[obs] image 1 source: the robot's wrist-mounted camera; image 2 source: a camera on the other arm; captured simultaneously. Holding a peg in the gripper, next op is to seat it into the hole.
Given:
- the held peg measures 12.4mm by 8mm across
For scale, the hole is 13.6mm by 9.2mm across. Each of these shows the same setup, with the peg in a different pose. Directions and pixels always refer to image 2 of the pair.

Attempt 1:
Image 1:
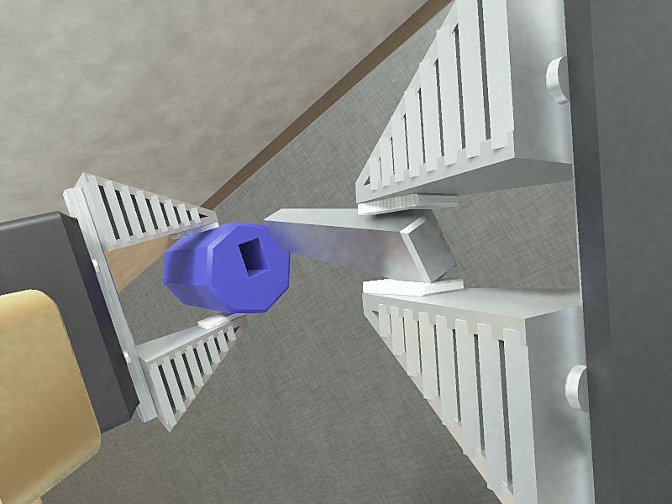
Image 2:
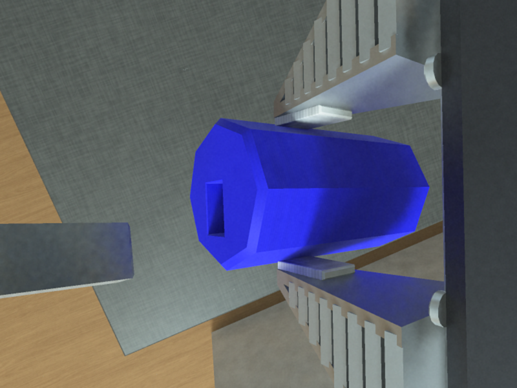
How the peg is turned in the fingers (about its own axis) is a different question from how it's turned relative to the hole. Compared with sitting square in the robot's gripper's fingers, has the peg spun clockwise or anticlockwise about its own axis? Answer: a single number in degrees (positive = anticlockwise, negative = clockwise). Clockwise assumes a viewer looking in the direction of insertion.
29.0
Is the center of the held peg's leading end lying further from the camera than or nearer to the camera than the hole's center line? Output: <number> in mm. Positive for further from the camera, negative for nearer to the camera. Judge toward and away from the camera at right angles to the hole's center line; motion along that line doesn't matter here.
4.1
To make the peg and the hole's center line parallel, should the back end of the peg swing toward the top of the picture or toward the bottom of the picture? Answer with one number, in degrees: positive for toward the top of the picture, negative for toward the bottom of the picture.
-2.5
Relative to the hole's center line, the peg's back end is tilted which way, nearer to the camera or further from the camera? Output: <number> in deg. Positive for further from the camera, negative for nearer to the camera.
-12.2

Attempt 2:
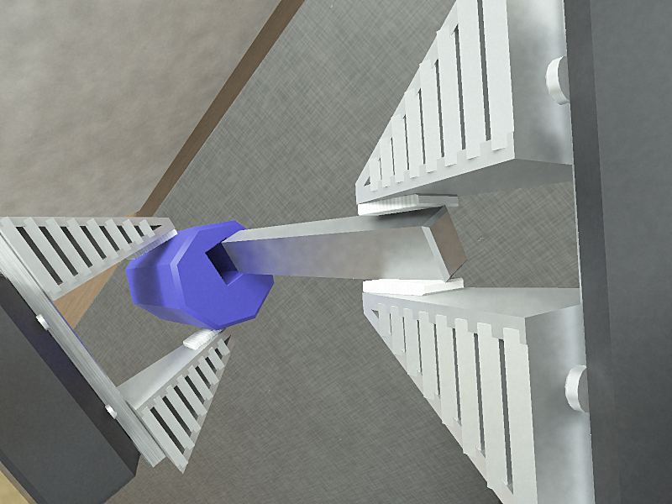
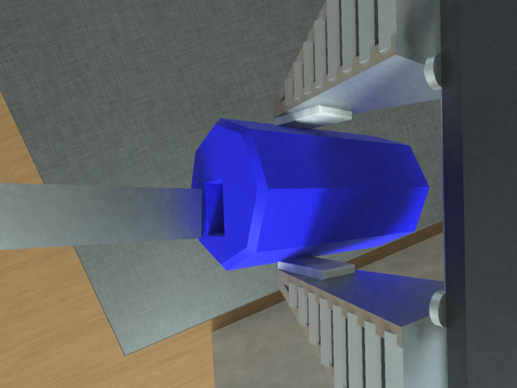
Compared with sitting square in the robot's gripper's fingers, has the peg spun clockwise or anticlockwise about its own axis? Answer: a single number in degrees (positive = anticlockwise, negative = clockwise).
28.9
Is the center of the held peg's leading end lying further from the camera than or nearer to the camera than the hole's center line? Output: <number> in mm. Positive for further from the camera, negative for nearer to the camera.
4.4
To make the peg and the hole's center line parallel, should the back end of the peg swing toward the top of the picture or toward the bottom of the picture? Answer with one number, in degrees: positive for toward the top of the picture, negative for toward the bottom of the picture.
-2.0
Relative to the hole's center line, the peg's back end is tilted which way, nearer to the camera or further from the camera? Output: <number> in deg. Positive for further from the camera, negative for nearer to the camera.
-1.2

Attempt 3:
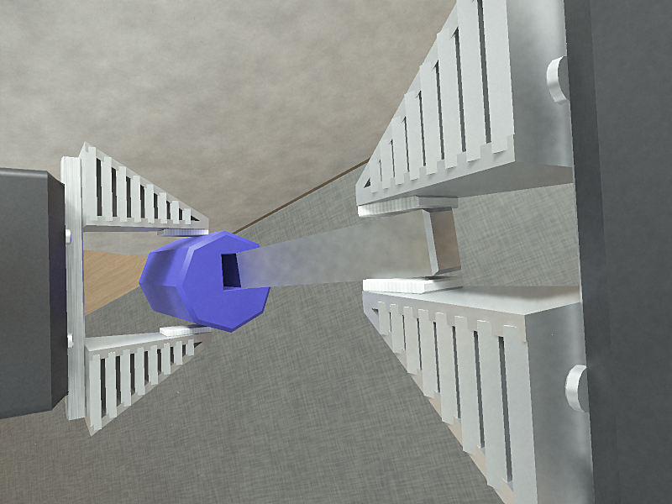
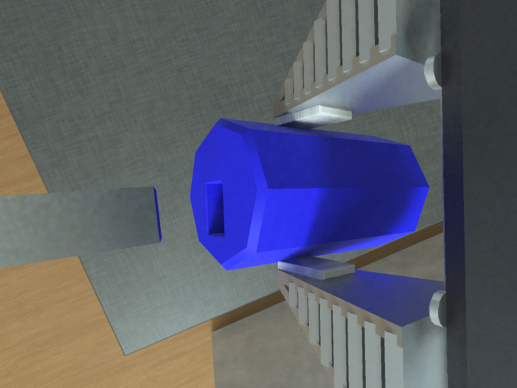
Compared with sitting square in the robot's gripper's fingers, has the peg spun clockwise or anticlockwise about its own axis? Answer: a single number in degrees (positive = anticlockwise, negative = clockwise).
3.9
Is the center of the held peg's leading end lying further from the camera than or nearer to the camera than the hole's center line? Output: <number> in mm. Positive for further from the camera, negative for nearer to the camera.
-1.3
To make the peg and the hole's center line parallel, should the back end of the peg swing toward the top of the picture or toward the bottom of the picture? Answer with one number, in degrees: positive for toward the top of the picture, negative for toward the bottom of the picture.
3.4
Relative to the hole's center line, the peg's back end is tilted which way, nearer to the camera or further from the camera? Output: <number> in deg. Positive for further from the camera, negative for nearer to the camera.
-0.2

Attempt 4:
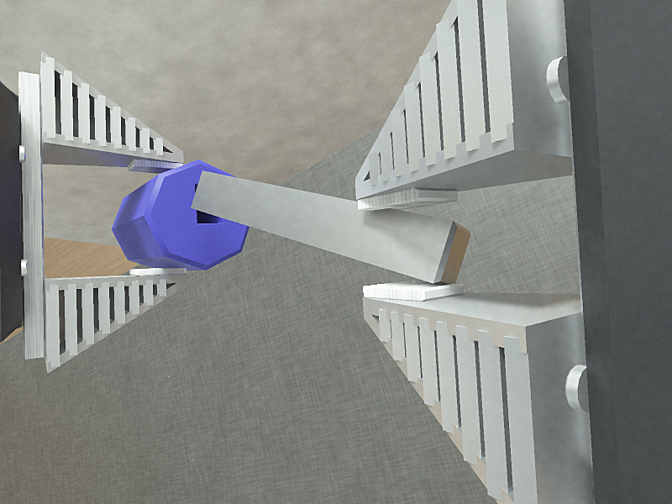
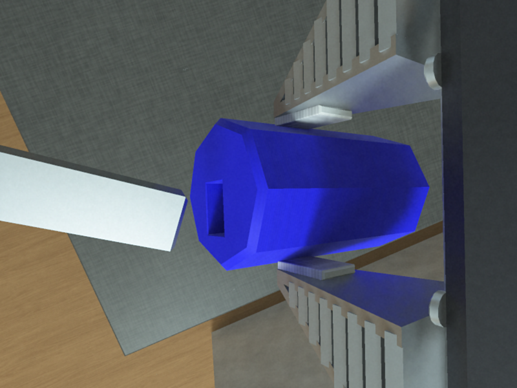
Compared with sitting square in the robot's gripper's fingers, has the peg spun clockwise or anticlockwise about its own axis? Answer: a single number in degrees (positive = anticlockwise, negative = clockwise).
-14.7
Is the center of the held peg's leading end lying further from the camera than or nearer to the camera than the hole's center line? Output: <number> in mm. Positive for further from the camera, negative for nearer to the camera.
-5.2
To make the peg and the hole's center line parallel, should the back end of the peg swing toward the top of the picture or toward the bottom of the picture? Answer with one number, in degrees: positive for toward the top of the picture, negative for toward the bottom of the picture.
-15.7
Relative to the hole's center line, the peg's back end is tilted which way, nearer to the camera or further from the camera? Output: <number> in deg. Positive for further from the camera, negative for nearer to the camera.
11.6

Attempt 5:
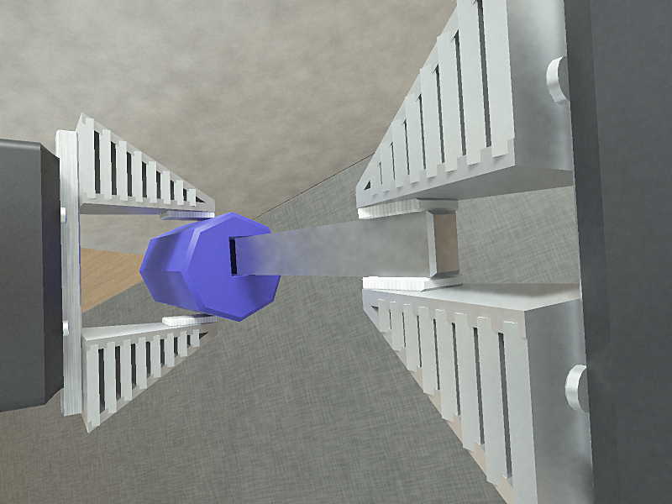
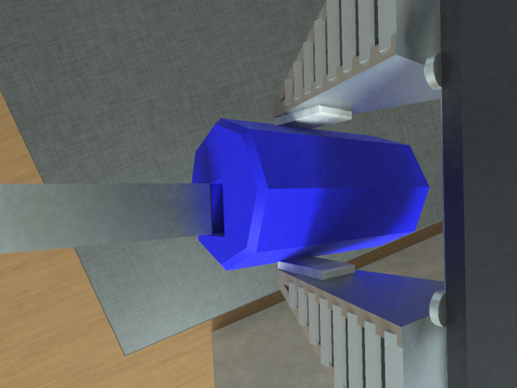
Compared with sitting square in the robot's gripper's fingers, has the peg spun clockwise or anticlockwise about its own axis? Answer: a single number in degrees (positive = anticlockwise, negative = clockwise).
0.0
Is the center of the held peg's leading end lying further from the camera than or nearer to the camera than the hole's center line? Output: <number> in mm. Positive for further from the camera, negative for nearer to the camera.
0.0
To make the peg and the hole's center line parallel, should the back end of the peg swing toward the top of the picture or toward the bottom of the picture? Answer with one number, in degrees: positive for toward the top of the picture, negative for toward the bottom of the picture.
0.0
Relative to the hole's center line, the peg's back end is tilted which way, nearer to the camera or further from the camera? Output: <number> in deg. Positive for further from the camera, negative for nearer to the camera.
0.0

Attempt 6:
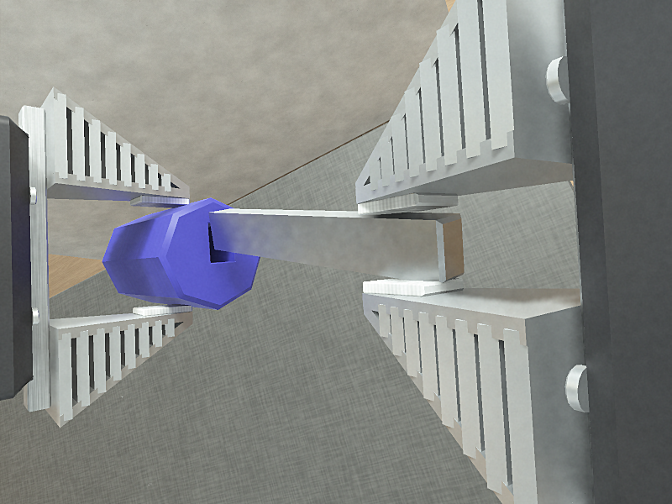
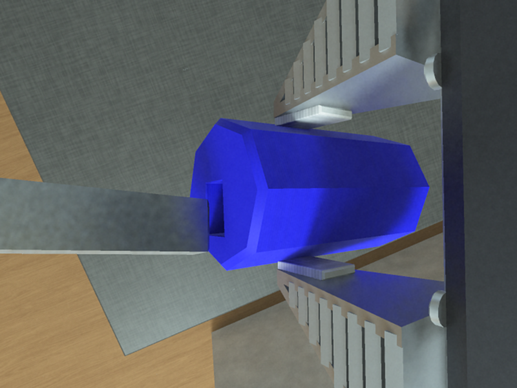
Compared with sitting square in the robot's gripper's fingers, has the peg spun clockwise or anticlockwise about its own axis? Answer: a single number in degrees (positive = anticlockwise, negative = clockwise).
9.6
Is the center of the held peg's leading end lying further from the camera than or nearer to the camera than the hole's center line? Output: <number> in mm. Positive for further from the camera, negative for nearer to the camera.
-2.3
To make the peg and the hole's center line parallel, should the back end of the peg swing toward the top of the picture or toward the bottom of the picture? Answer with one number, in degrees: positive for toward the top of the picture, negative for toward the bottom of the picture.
-6.9
